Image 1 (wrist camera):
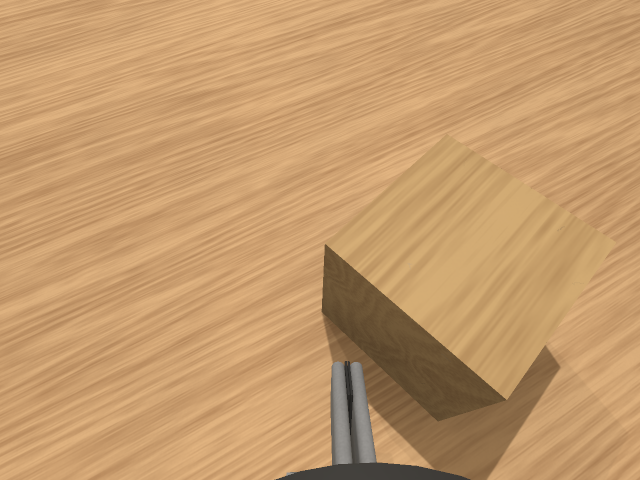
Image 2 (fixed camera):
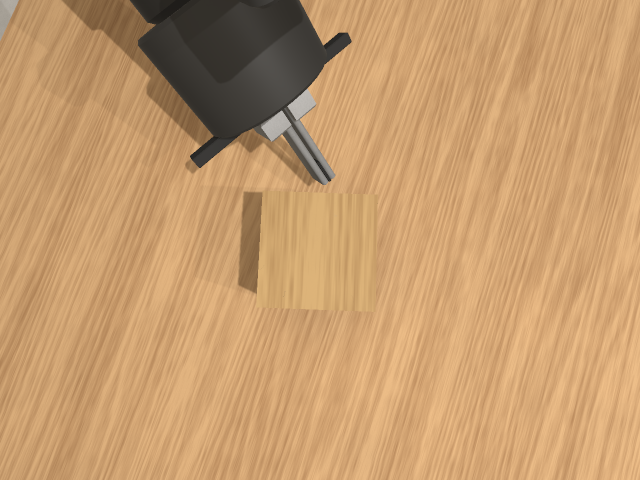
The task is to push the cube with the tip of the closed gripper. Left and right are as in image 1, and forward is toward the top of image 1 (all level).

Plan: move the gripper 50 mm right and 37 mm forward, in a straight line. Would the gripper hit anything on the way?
Yes
